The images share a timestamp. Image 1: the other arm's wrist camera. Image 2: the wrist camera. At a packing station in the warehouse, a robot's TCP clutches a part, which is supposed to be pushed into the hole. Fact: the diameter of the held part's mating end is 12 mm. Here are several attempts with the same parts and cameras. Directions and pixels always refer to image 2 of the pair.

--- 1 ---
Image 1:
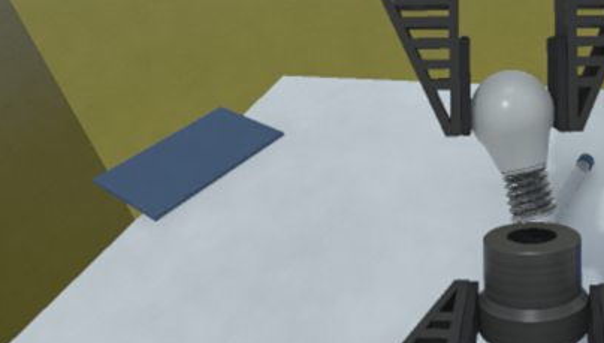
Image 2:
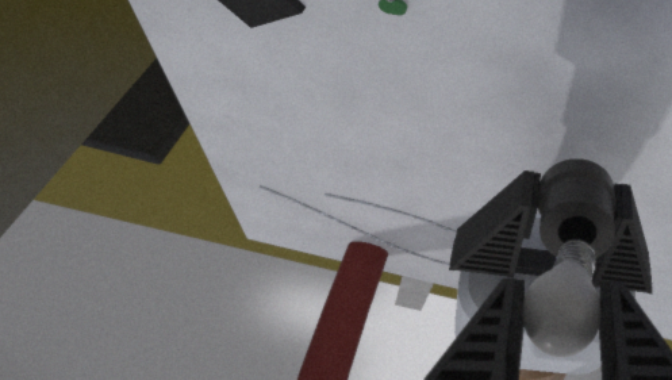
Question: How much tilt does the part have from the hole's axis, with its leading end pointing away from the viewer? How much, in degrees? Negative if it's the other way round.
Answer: 8.3
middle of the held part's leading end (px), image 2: (577, 255)

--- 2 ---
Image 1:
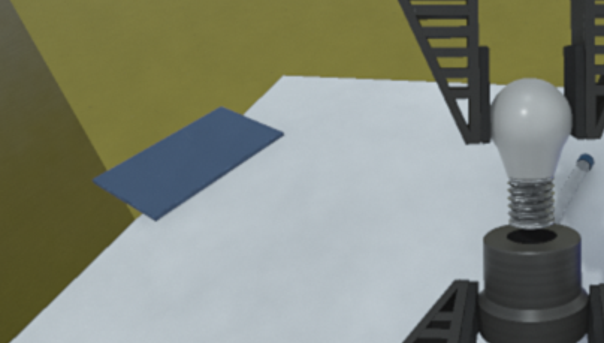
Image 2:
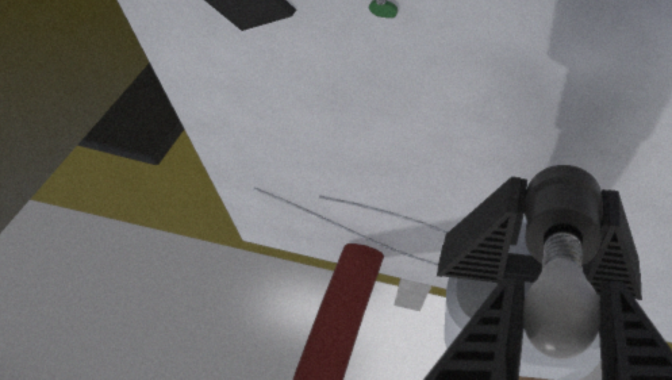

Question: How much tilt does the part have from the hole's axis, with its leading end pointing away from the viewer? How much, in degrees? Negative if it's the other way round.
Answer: 0.0
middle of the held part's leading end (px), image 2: (562, 247)

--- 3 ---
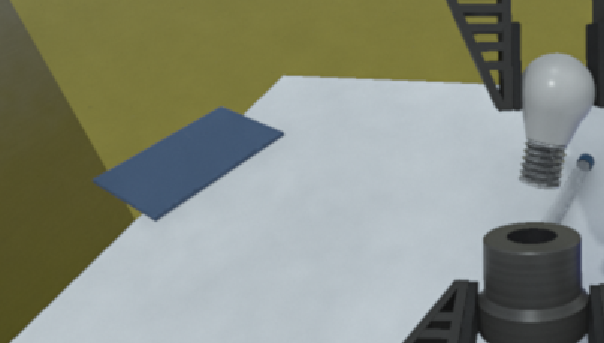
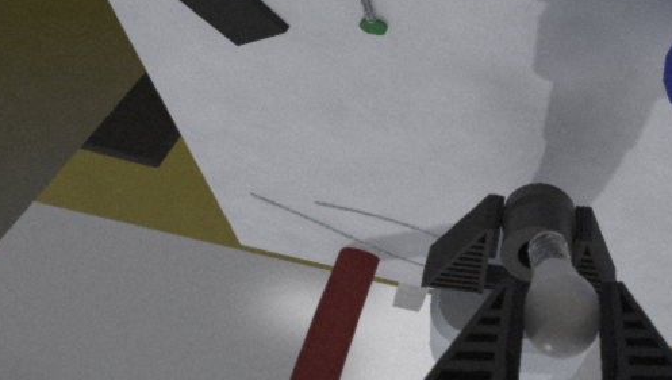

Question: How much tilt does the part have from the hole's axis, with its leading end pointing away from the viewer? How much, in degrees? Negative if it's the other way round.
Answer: -1.9
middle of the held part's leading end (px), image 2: (547, 245)
